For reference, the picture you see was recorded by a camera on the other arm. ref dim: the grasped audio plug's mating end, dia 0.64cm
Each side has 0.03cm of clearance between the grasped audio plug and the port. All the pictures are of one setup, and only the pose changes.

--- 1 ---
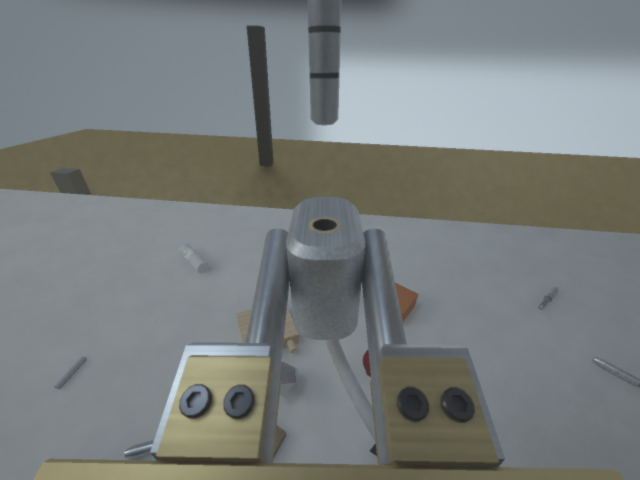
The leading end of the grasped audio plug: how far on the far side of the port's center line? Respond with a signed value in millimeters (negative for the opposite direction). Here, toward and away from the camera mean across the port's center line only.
0.0
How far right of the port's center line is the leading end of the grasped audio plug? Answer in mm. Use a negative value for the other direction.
0.0
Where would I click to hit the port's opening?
(324, 224)
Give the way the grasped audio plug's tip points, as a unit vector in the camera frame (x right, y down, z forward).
[0.01, 0.84, 0.54]

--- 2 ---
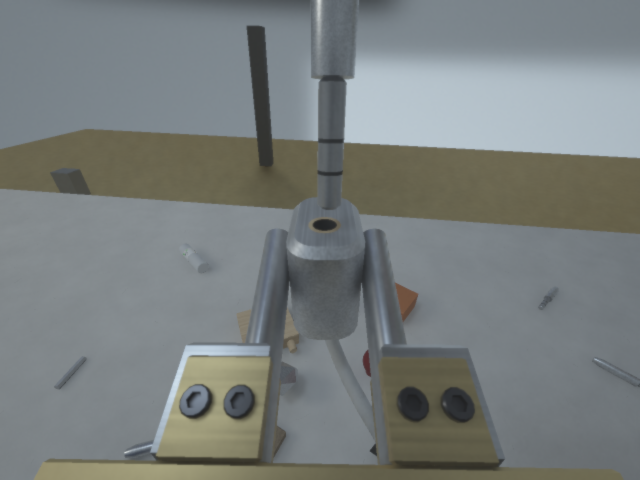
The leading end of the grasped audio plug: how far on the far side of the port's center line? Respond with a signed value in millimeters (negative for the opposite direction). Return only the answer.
-1.0
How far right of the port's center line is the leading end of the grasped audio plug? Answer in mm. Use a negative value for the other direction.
1.2
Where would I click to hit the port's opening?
(324, 224)
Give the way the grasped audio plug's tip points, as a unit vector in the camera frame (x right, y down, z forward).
[-0.01, 0.90, 0.43]

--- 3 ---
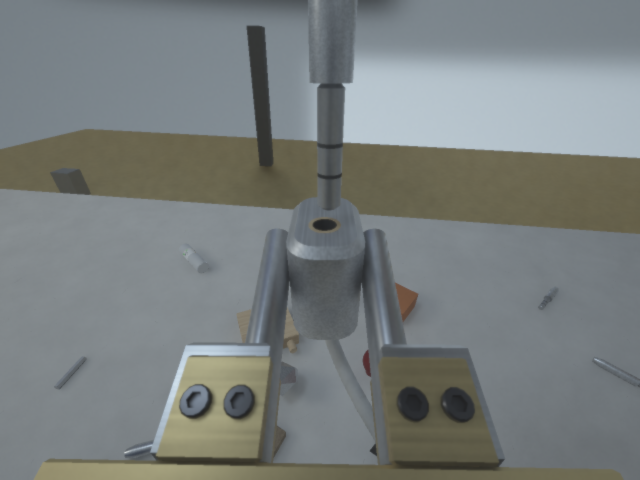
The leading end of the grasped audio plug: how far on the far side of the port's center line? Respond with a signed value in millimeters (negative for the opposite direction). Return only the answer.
1.8
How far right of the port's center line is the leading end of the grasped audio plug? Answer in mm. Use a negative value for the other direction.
1.2
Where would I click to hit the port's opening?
(324, 224)
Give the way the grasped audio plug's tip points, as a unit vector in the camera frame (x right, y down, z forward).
[0.00, 0.85, 0.52]

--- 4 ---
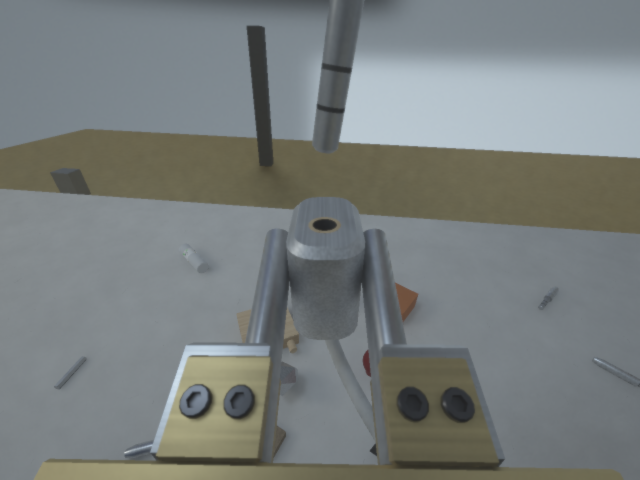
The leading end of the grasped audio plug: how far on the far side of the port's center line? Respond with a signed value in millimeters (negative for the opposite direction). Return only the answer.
0.0
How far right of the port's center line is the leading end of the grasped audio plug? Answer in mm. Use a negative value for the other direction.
0.0
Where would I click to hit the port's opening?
(324, 224)
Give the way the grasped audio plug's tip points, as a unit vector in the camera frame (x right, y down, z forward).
[-0.14, 0.81, 0.56]

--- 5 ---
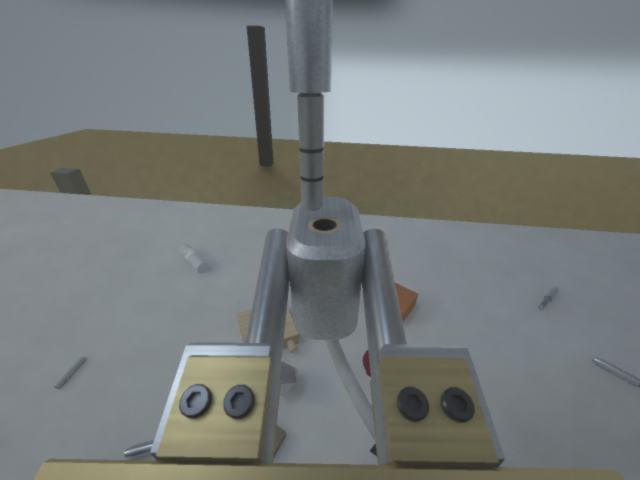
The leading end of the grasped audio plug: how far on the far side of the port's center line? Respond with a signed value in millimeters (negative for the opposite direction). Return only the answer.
5.1
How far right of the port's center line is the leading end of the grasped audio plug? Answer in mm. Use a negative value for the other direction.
-3.4
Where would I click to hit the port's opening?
(324, 224)
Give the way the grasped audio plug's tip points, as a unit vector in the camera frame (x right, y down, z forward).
[0.00, 0.85, 0.53]

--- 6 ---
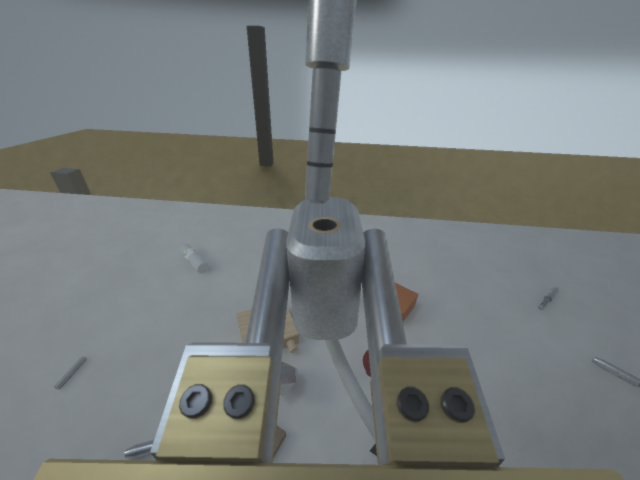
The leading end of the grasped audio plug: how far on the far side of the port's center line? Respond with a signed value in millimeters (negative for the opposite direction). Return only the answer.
-2.6
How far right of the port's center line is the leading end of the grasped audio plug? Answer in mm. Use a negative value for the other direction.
-2.0
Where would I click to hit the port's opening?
(324, 224)
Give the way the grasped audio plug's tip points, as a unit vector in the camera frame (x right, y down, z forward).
[-0.08, 0.93, 0.37]

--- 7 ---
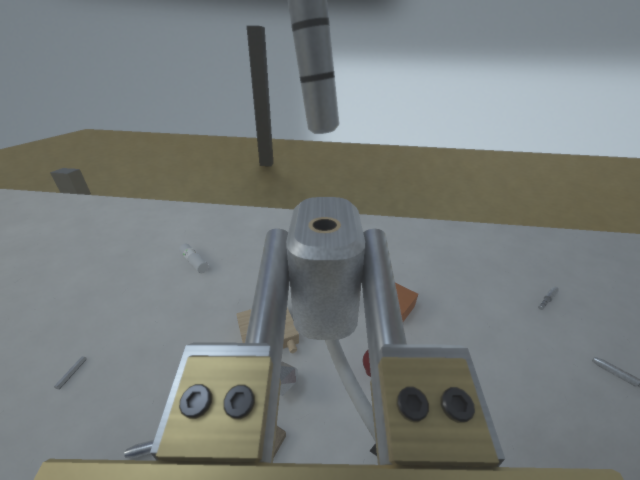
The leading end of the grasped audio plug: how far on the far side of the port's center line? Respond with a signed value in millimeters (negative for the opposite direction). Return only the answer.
-9.1
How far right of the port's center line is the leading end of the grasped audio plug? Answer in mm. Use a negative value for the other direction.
-0.1
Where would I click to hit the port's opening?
(324, 224)
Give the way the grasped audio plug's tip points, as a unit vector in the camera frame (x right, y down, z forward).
[0.14, 0.83, 0.53]

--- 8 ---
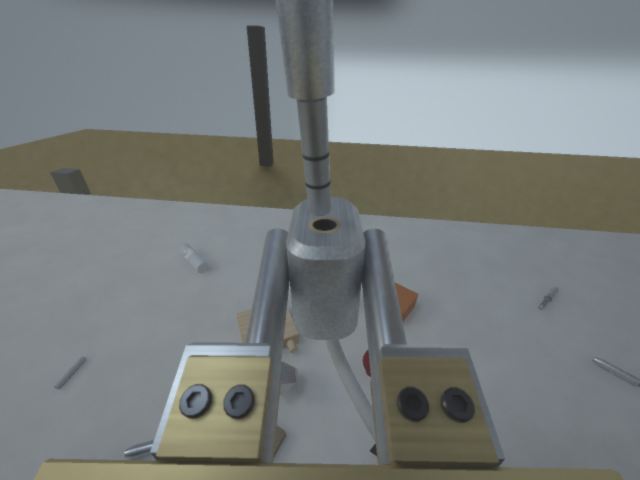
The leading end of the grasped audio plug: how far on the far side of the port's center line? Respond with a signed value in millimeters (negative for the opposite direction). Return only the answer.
1.0
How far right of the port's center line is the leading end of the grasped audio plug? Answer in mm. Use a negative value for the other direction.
-1.2
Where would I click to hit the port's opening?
(324, 224)
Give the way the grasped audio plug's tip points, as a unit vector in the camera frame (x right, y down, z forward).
[0.06, 0.74, 0.67]
